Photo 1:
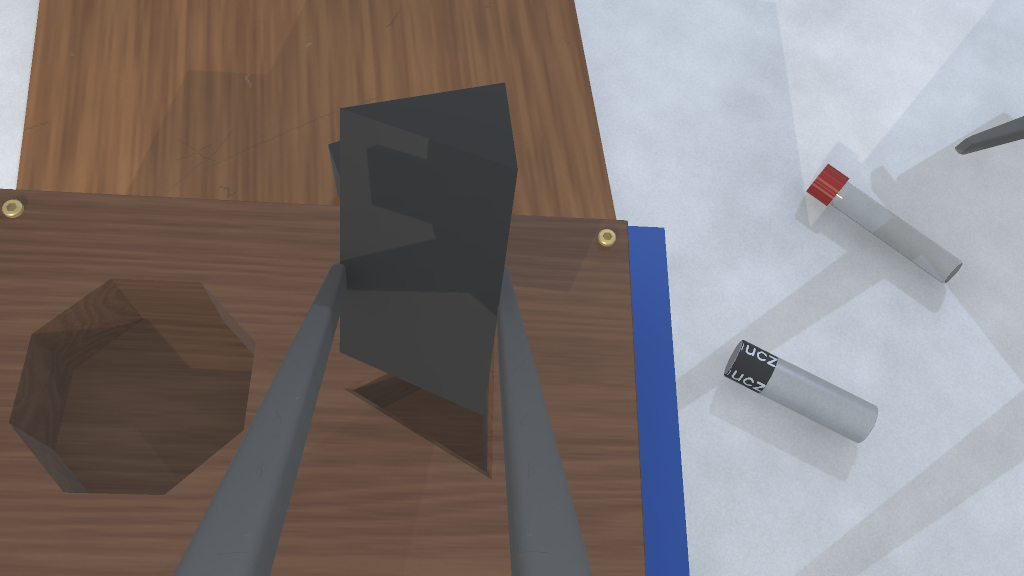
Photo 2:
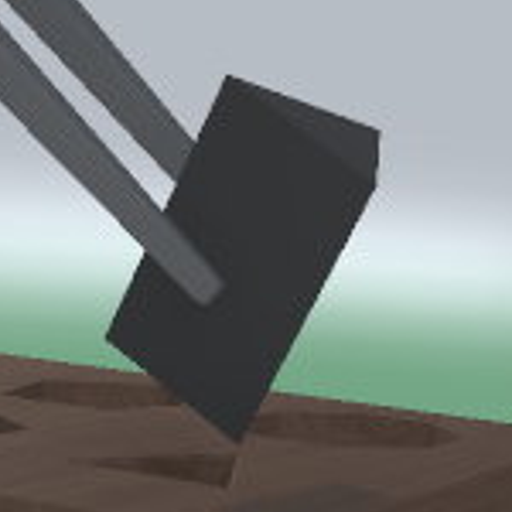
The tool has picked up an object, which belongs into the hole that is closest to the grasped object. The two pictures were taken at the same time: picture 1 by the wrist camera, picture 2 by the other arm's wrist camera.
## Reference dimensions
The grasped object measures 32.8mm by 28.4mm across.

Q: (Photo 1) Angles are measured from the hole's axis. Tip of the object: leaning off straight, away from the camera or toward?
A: Toward
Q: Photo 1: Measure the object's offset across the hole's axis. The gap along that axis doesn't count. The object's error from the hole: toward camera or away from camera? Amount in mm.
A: Away from camera, 2.7 mm.
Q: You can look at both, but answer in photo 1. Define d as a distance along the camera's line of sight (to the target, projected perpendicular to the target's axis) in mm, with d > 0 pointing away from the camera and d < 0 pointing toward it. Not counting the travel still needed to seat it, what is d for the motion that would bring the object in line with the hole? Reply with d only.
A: -2.7
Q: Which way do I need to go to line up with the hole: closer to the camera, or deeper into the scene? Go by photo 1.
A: Closer to the camera.
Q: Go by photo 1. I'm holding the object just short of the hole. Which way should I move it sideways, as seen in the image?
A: Right.
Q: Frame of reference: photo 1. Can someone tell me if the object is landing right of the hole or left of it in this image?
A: It's landing left of it.
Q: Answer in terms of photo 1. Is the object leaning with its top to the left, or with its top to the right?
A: Top to the right
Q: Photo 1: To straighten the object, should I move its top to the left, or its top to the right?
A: Top to the left
